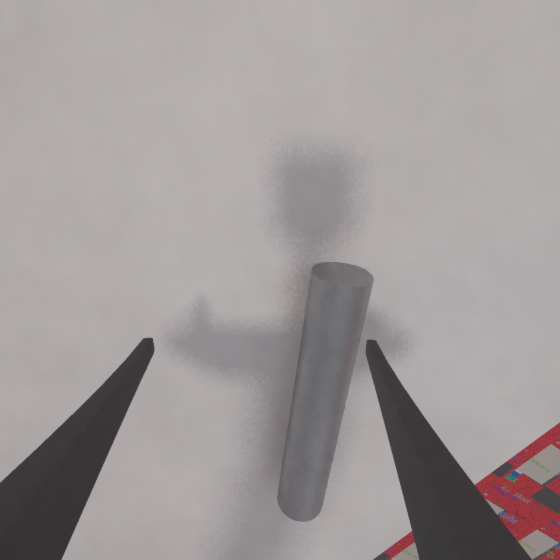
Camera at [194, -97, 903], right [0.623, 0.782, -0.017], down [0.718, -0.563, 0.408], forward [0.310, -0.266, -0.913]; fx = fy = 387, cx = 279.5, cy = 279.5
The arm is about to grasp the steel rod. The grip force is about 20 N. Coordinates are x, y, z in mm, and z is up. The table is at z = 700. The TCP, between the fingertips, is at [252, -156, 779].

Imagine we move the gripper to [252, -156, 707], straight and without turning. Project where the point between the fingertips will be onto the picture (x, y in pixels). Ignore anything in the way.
[268, 272]

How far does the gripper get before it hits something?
About 48 mm

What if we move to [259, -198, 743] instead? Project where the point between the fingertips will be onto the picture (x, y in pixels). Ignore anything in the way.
[208, 357]

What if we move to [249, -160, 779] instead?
[245, 345]

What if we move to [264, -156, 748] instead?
[279, 324]

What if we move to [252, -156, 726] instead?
[266, 286]

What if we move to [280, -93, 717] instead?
[399, 248]

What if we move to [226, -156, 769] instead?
[218, 285]

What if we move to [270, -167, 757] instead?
[269, 356]
